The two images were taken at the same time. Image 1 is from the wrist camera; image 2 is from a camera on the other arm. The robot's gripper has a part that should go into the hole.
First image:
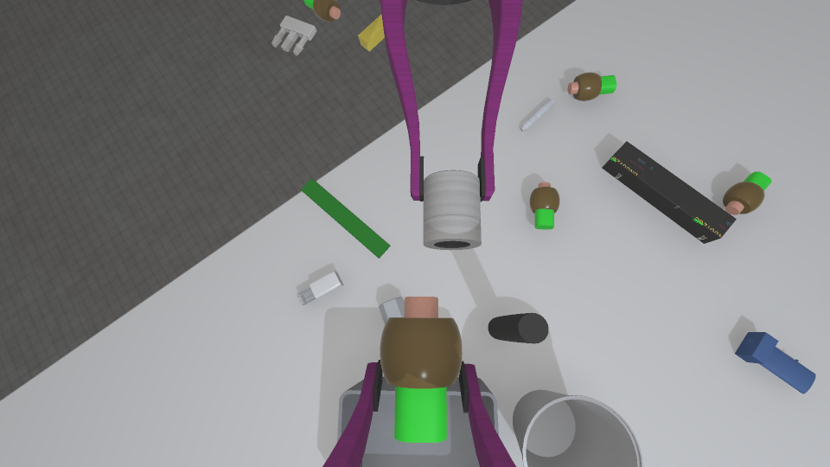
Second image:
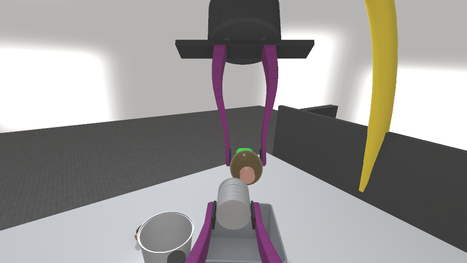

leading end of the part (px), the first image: (421, 297)
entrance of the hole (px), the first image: (452, 244)
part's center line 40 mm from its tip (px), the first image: (420, 424)
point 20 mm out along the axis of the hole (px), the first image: (452, 302)
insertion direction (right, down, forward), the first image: [0.01, -0.97, 0.23]
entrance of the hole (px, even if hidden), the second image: (233, 191)
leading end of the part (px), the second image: (247, 177)
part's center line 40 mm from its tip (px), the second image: (244, 156)
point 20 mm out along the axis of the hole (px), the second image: (233, 176)
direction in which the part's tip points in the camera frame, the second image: [0.00, 0.29, -0.96]
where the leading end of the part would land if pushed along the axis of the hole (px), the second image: (249, 191)
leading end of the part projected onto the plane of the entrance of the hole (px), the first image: (421, 244)

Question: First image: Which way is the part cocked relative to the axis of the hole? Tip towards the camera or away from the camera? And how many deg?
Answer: towards, 1 degree
